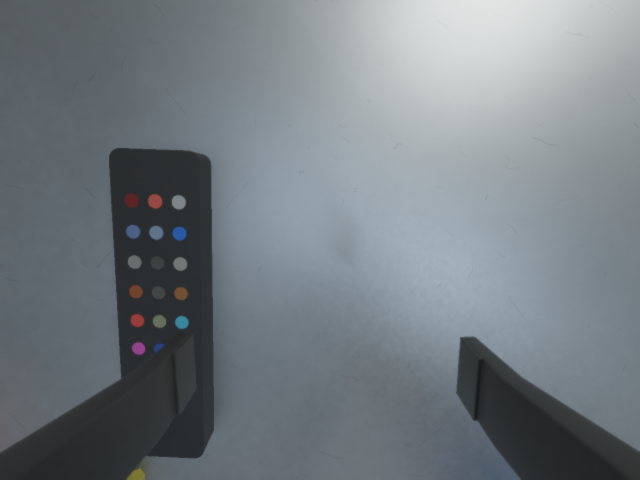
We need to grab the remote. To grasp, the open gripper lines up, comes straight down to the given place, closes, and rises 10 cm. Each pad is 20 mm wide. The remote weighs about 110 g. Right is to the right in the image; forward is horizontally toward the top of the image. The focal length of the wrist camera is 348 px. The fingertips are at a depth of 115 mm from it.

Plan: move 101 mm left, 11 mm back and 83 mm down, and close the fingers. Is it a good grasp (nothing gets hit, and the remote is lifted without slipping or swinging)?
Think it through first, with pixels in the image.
Open fingertips: (77, 304) and (226, 306)
Their height above the table: 3 mm
Way in: clear.
The fingers overlap it by 16 mm from their tips.
Width at the pads: 45 mm
Once gripped, the pads press on it head-on.
Weight: about 110 g
Center of mass: (167, 308), 1 mm horizontally from the middle of where it's gripped
The pads can hold that.
Answer: Yes.

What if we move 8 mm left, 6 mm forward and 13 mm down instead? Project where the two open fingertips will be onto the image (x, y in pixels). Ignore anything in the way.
(186, 328) and (424, 331)

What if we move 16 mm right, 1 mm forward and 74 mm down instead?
(276, 292) and (437, 294)

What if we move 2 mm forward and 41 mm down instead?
(228, 310) and (424, 312)

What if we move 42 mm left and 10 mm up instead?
(47, 376) and (330, 380)

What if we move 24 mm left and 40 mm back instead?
(133, 466) and (380, 471)

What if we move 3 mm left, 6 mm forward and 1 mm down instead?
(186, 343) and (448, 346)

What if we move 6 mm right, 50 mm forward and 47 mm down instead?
(242, 204) and (440, 205)

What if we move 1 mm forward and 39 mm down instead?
(228, 315) and (424, 318)
